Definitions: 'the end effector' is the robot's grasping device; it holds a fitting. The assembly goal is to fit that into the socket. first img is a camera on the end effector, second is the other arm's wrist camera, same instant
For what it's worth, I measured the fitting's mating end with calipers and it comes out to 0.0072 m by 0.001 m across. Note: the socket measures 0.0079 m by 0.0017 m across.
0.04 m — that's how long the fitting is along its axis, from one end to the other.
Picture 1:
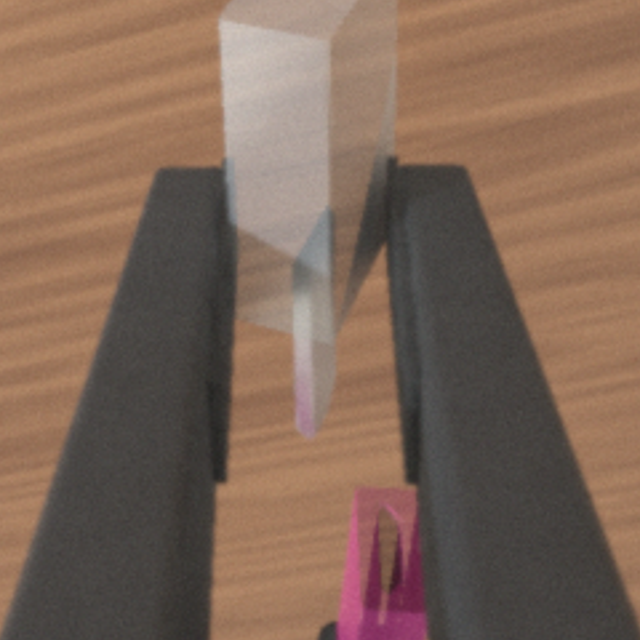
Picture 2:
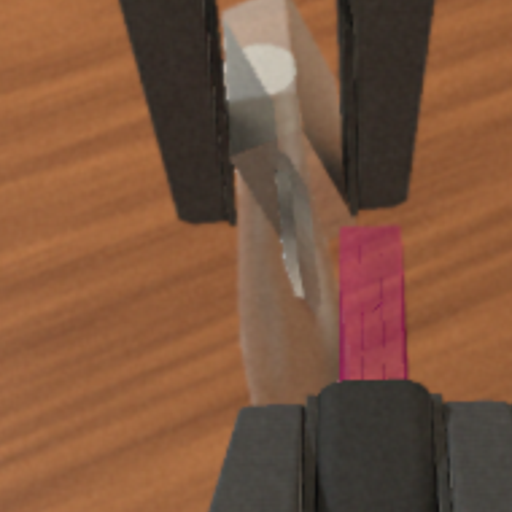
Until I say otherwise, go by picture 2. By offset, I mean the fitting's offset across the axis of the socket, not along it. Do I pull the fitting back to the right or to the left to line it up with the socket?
right
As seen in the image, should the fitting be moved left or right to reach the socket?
Right
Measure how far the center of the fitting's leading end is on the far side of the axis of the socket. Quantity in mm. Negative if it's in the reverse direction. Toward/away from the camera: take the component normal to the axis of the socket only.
8
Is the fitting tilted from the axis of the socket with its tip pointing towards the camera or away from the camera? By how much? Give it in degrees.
0°
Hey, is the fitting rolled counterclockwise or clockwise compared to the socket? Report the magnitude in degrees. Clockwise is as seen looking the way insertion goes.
clockwise, 21°
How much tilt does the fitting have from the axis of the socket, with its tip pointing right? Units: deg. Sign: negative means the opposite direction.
5
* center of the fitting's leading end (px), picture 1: [319, 422]
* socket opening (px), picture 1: [391, 547]
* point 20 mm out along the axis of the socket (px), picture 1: [421, 346]
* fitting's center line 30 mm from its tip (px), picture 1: [314, 105]
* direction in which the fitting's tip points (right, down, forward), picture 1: [0.05, 0.87, 0.49]
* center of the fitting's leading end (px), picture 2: [307, 309]
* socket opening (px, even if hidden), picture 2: [371, 277]
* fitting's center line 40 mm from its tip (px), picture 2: [280, 48]
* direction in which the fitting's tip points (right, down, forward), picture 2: [0.08, 0.66, -0.75]
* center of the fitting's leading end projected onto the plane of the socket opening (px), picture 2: [307, 344]
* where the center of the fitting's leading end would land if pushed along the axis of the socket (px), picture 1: [314, 461]
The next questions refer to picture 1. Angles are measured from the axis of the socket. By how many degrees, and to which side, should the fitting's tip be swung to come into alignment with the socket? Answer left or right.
5 degrees, left
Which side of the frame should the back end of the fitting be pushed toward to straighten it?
Right
